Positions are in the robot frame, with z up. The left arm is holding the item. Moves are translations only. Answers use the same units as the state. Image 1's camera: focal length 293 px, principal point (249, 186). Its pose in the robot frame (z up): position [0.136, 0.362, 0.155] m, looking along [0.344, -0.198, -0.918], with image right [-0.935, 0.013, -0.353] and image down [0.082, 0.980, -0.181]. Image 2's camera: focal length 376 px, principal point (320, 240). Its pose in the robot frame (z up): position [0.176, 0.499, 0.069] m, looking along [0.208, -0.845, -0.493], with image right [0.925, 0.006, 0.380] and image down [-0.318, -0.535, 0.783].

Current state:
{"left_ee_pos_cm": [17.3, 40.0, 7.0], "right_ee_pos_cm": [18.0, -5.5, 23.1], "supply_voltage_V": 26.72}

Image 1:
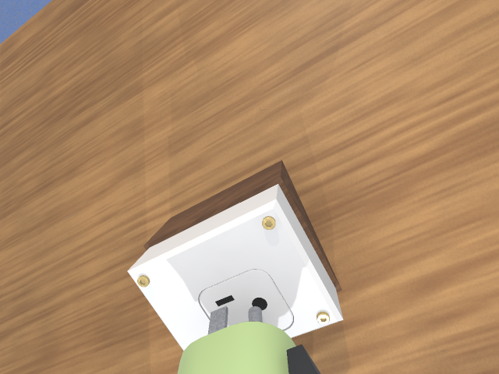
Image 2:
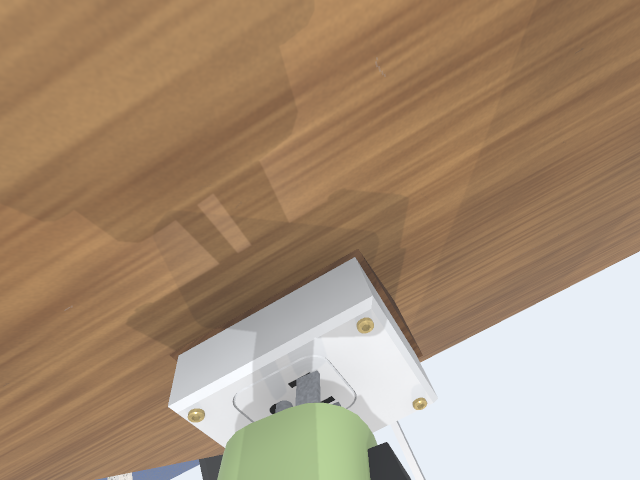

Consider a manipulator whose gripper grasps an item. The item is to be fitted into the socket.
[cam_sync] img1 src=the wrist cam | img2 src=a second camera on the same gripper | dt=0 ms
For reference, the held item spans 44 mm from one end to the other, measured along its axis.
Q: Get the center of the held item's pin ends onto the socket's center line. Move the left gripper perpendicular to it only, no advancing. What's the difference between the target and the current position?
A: [-0.2, -0.2, 0.0]
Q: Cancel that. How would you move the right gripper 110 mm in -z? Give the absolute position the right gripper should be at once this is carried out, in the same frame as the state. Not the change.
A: [18.0, -5.5, 12.1]
